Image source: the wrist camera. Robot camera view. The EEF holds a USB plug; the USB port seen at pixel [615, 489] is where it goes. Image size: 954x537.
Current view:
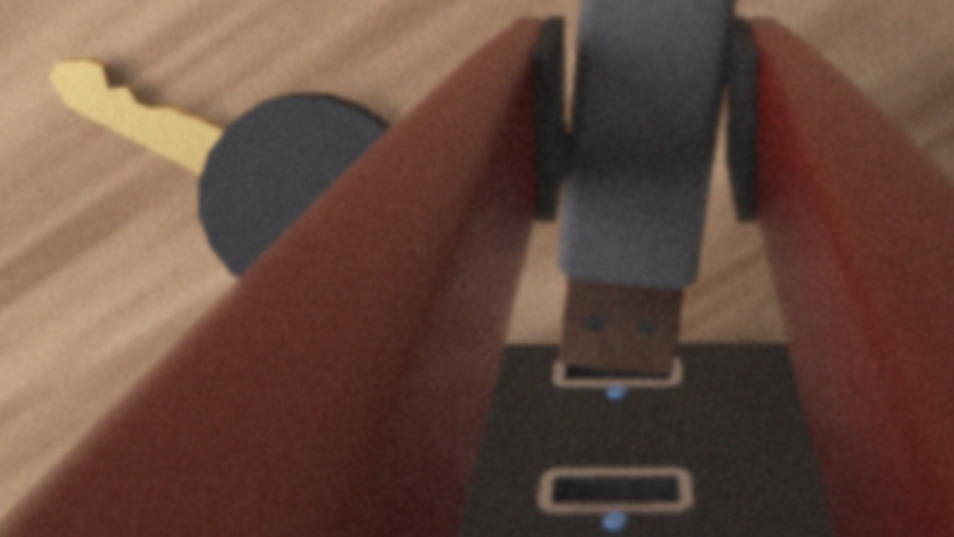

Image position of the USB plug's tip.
(616, 357)
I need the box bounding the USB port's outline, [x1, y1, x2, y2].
[550, 474, 681, 505]
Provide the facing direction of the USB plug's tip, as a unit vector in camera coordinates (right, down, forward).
[-0.10, 0.91, 0.41]
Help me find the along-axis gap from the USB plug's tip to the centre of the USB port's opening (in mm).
8.8 mm
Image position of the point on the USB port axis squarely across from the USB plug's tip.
(615, 409)
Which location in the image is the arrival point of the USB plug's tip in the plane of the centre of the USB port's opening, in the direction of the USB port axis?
(616, 432)
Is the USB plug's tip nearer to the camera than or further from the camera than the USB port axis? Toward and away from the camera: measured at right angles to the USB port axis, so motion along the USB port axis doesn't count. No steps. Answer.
further
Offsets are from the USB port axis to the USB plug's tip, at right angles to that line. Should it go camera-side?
Yes.
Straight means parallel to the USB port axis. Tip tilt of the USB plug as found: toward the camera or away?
As found, the tip is tilted 10° away from the camera.
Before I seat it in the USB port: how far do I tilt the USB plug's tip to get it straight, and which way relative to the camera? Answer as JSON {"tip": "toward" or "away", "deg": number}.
{"tip": "toward", "deg": 10}
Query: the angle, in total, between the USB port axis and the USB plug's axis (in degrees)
12°
